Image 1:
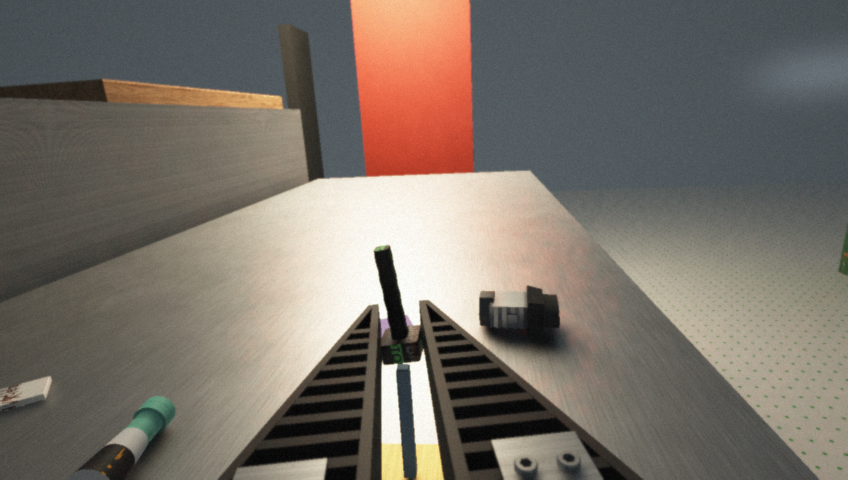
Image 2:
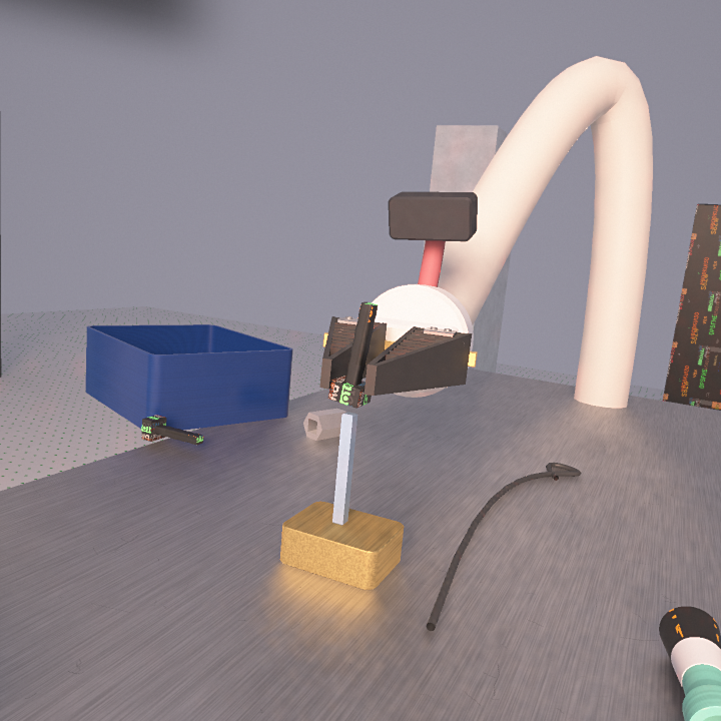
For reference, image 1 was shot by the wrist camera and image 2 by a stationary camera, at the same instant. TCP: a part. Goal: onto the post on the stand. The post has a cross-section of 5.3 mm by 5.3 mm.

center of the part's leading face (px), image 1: [404, 354]
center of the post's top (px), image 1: [402, 366]
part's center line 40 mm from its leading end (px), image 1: [383, 257]
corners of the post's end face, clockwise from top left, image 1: [398, 364], [408, 364], [407, 369], [396, 369]
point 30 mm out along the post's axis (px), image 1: [397, 295]
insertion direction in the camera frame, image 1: [0.05, 0.96, 0.26]
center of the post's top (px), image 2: [350, 413]
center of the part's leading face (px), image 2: [349, 400]
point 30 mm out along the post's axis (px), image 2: [356, 346]
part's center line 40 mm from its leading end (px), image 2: [367, 312]
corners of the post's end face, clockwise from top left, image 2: [343, 413], [347, 411], [356, 413], [352, 415]
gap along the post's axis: 5.6 mm
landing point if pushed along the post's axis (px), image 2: [348, 412]
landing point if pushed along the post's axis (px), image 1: [405, 367]
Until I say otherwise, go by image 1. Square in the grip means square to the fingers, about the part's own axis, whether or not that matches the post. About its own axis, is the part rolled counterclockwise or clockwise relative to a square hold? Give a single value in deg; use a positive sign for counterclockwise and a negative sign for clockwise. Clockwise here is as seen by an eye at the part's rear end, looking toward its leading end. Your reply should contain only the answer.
-11
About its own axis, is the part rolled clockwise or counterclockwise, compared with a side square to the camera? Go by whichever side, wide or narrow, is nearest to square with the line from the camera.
clockwise
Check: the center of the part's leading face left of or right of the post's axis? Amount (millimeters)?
right, 1.0 mm
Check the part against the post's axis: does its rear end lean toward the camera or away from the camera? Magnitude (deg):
away, 1°
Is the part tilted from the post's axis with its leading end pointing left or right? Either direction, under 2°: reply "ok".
right
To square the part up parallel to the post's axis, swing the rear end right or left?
right
